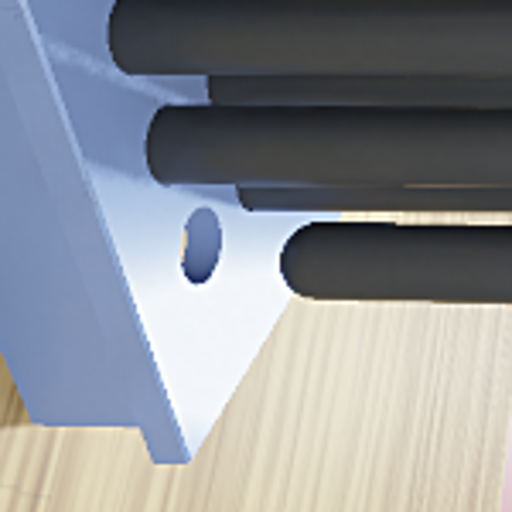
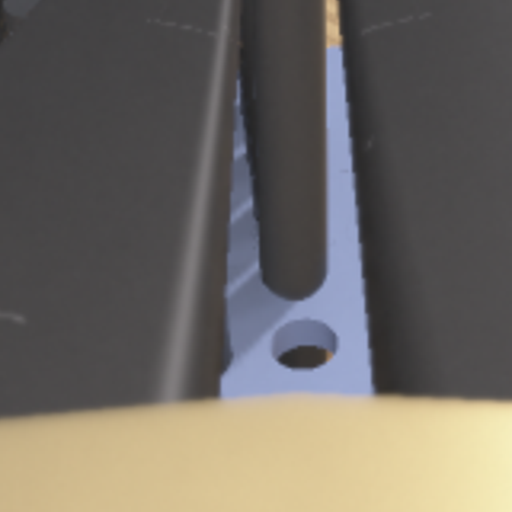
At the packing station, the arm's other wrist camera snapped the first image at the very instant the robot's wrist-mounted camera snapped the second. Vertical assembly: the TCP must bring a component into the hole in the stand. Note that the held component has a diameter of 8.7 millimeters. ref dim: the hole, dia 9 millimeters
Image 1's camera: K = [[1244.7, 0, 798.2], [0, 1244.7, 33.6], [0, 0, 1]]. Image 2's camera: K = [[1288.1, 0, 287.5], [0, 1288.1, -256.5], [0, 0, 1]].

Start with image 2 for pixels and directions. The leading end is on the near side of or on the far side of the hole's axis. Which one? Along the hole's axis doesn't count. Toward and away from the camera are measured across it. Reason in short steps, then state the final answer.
Image 2: leading end at [294, 293], hole at [303, 343]
Image 1: leading end at [282, 259], hole at [201, 245]
Let g be the gap along the axis, d the offset away from image 2's camera, and s the offset to the right in image 2
s ≈ -0.7 mm
In image 2 it looks 5.9 mm out along the axis: 0.74 g + 0.68 d = 5.9
In image 1 it looks 1.4 mm across the axis (down is positive): -0.57 d + 0.82 s = 1.4
Solving: g = 11.2 mm, d = -3.5 mm
Final answer: near side
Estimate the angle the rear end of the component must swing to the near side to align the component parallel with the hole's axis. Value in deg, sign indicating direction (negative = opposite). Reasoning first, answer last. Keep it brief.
Leading end at [294, 293]
30 mm back along its center line: [290, 80]
If it were straight, that would be at [279, 87]
The difference has a component of 6.9 px to the far side
At about 4.62 px/mm, that's 6.9 / 4.62 = 1.5 mm
Its rear end leans asin(1.5 / 30) = 3° that way, so its leading end points to the near side
Final answer: 3
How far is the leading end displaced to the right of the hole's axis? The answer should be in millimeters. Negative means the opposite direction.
-0.7
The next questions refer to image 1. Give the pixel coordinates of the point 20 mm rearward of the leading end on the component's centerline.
[462, 263]
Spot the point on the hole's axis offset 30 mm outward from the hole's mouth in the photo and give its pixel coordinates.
[459, 249]
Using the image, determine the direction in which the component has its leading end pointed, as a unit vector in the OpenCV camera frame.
[-1.00, -0.03, -0.01]
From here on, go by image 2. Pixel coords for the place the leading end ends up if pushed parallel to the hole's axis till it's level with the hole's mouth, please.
[300, 363]
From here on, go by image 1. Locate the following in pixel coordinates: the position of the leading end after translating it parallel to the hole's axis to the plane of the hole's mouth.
[185, 258]
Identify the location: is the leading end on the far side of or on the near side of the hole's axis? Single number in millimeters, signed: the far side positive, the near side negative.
-3.2
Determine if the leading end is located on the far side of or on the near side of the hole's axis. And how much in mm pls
near side, 3.2 mm
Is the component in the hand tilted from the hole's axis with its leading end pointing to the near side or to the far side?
near side
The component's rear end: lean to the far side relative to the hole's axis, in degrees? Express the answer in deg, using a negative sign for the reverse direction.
4
